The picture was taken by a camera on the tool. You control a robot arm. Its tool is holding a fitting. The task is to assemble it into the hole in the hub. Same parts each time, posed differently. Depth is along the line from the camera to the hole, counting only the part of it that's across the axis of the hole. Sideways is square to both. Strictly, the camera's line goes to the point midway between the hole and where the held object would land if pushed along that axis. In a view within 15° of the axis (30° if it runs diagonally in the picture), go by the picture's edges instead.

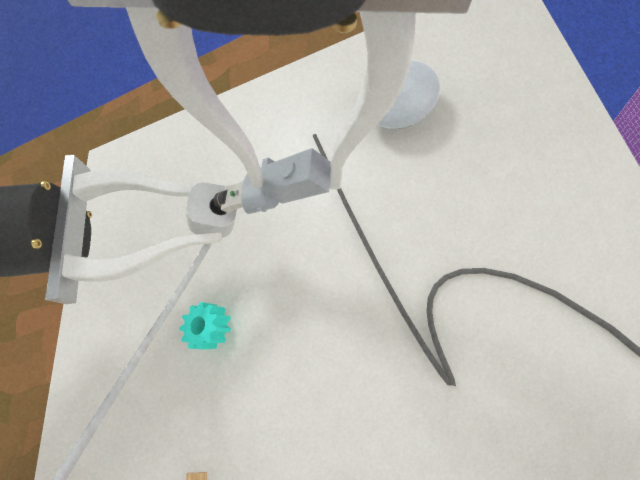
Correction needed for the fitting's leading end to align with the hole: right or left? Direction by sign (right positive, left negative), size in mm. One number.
0
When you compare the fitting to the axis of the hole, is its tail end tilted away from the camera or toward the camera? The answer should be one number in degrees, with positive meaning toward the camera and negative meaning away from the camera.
7
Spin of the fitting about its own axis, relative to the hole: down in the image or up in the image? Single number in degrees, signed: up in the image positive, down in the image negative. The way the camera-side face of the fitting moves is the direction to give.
0
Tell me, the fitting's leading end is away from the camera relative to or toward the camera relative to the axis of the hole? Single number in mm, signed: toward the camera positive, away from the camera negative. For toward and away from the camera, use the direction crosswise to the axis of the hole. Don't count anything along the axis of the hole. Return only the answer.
-2
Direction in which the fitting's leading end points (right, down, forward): [-0.78, 0.10, 0.62]

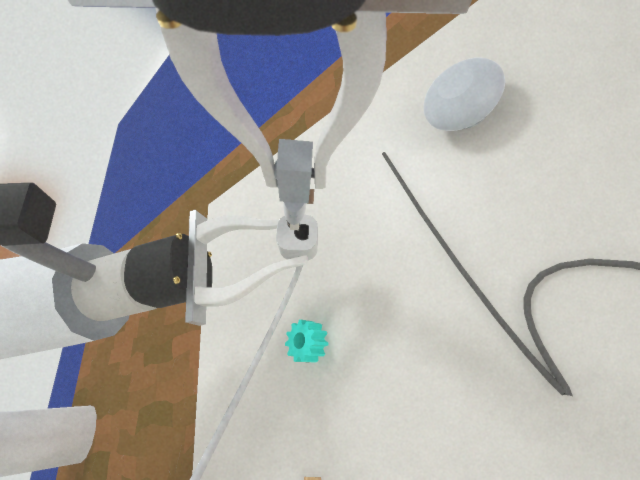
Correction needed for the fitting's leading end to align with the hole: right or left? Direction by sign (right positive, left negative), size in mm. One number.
4
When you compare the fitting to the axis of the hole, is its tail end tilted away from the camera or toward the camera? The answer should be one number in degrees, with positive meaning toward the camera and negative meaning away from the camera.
5
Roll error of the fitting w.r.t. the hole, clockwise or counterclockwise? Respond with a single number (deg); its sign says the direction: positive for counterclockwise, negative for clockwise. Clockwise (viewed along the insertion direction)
0
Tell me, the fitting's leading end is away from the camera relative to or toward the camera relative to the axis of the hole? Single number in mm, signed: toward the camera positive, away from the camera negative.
-1
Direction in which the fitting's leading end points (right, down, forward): [-0.08, 0.32, 0.95]

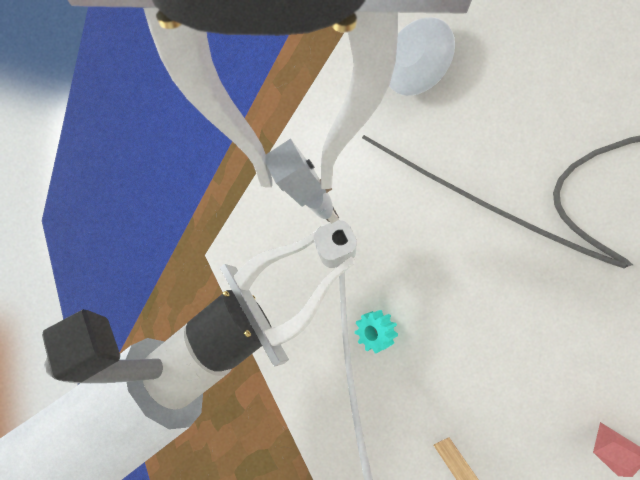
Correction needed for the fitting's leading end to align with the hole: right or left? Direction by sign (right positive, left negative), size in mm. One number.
4
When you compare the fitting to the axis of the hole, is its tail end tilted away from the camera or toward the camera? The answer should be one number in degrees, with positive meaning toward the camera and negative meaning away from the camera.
6
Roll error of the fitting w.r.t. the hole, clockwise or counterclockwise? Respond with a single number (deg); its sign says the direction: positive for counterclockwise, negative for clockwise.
2
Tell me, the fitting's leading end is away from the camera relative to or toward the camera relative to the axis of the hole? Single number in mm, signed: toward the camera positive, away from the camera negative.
-6
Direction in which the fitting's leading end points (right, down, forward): [0.31, 0.23, 0.92]

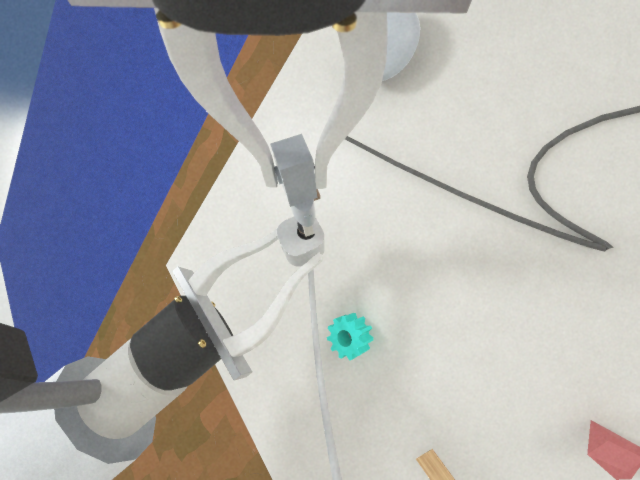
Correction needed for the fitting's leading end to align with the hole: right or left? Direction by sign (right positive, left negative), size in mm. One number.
-1
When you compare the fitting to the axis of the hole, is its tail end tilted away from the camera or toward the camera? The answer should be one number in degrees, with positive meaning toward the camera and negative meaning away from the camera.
-1
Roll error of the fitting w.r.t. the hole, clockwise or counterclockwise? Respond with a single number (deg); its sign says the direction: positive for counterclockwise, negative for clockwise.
-6
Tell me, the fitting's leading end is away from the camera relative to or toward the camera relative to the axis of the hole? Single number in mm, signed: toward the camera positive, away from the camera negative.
0
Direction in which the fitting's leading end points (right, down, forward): [0.05, 0.40, 0.91]

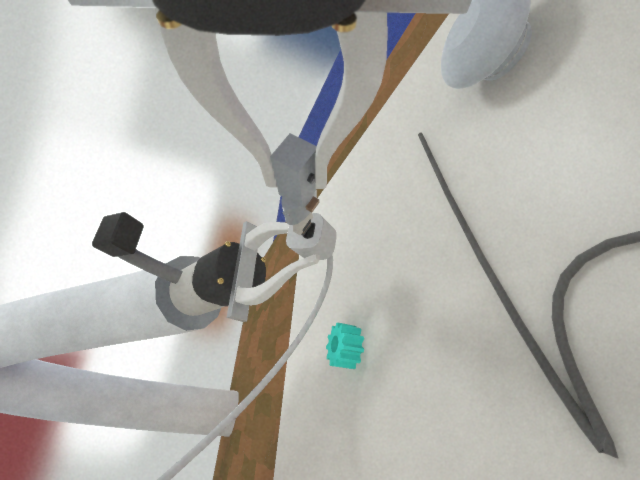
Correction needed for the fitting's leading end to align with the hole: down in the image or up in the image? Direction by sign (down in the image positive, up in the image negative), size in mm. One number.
-1
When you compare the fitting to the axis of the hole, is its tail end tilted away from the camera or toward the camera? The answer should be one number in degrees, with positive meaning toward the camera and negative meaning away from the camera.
22
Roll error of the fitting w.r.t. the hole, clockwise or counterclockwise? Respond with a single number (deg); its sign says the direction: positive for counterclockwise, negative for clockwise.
-23
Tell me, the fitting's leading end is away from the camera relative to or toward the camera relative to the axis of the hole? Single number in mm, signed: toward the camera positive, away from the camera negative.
5
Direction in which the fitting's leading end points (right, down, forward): [0.00, 0.39, 0.92]

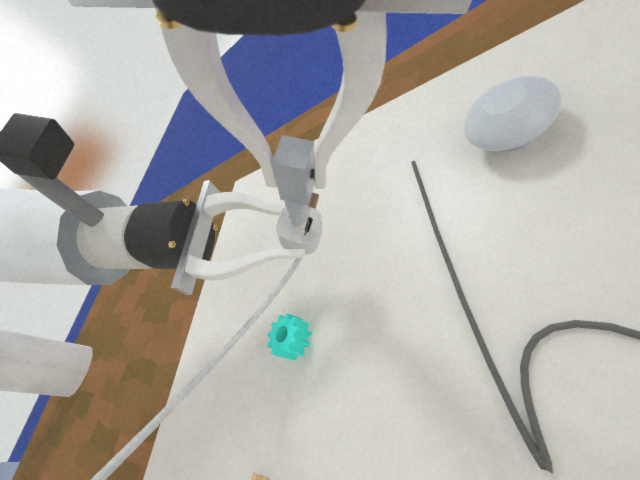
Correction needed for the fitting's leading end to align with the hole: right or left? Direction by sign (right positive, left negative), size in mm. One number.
2
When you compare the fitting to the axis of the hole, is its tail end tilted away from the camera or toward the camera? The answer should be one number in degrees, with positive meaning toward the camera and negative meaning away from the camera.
0
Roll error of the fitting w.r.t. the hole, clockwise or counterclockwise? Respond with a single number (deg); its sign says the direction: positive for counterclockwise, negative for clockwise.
2
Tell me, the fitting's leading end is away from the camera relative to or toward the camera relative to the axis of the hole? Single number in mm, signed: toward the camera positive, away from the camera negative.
4
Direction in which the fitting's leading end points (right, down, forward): [0.00, 0.39, 0.92]
